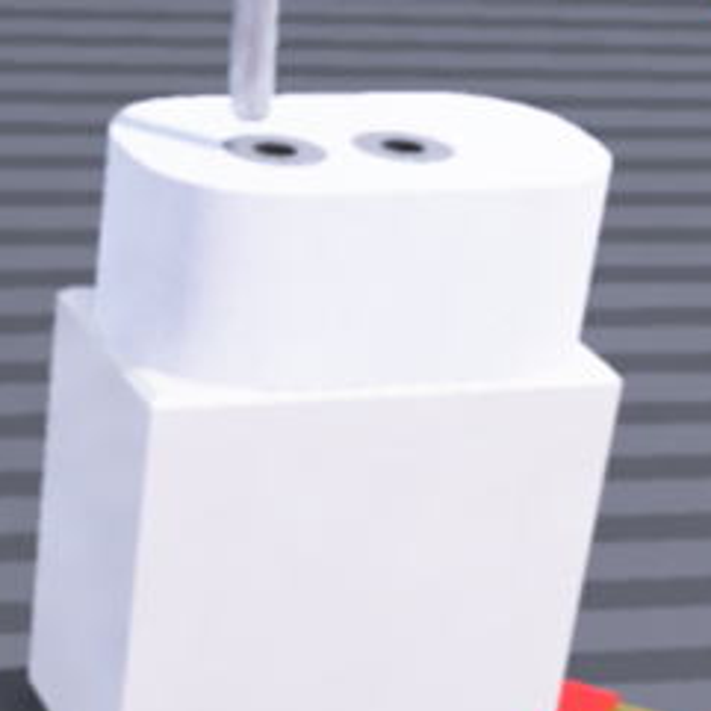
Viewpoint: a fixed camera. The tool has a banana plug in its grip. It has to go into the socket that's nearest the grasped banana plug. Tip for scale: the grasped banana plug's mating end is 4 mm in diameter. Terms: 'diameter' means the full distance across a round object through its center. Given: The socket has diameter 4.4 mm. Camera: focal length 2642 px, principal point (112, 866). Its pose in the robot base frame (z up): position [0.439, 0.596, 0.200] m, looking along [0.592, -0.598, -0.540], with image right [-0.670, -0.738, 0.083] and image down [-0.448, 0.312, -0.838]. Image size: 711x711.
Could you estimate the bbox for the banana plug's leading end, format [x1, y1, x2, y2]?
[235, 114, 265, 122]

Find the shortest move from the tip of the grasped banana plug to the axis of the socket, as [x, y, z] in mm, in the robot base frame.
[-0.8, -3.1, 0.0]

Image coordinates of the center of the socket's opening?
(275, 150)

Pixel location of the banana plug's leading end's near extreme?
(249, 122)

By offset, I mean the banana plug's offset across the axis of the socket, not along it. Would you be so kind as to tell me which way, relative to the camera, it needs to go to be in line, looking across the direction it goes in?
Away from the camera

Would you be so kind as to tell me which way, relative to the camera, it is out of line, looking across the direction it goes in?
Toward the camera

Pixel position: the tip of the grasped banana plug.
(250, 118)

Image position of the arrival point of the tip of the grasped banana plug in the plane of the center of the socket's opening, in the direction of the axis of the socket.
(246, 152)

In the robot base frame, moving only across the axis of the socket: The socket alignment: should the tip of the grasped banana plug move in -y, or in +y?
-y

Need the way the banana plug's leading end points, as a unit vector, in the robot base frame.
[-0.05, -0.04, -1.00]

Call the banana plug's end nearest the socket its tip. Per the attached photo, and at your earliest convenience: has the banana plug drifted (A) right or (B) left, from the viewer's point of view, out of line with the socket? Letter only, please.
B

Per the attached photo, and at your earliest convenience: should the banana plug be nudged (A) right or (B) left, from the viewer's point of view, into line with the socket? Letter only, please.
A

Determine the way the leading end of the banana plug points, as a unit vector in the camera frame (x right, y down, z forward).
[-0.02, 0.85, 0.53]

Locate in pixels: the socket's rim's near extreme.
(274, 157)

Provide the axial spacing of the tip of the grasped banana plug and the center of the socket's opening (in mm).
3.2 mm

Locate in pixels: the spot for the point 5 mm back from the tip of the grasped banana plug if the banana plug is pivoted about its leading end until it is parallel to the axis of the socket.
(256, 65)
